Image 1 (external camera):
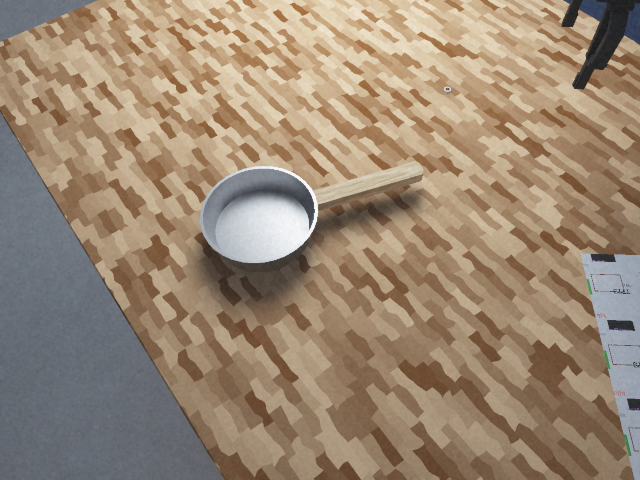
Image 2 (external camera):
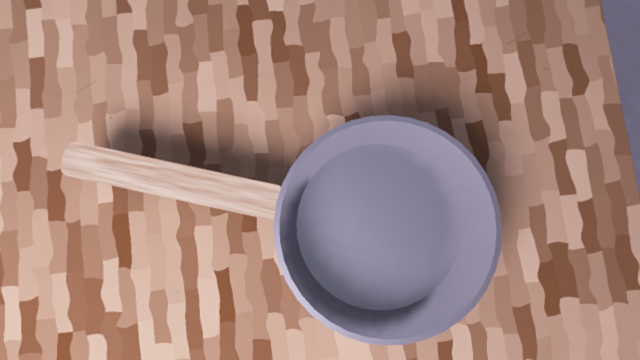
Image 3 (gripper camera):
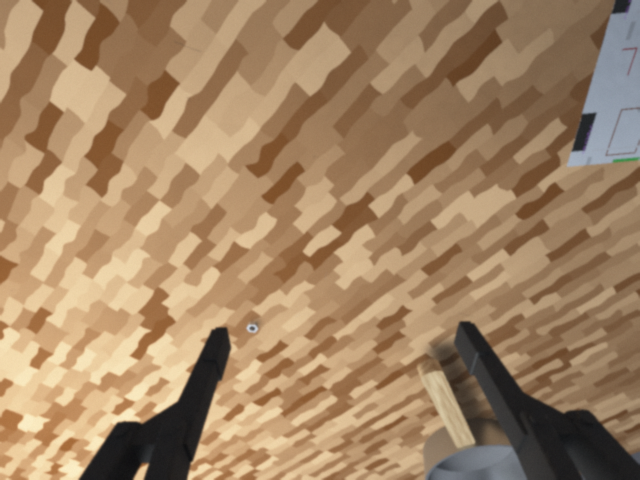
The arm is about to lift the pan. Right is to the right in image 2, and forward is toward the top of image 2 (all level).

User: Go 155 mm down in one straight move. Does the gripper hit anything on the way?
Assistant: Yes.
